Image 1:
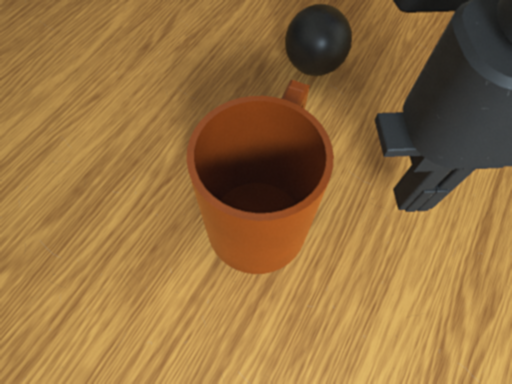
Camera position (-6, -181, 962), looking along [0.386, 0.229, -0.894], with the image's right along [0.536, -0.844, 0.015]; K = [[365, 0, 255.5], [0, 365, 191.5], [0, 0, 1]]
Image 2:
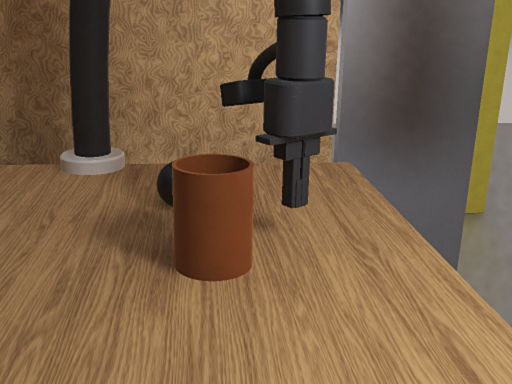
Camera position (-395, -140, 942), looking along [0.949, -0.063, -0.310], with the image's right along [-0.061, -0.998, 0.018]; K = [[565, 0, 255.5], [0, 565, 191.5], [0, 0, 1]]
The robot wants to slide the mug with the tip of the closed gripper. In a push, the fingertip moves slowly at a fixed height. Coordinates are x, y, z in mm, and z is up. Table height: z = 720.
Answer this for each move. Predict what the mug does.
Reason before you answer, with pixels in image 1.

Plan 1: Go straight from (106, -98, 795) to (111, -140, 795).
Center of mass: (262, 191)
Path: (234, 106) to (301, 132)
Looking along the push, its line passes 27 mm left of the center of mass.
Pushing on the left turns it clockwise.
Answer: It slides, and turns clockwise by about 35° (seen from above).
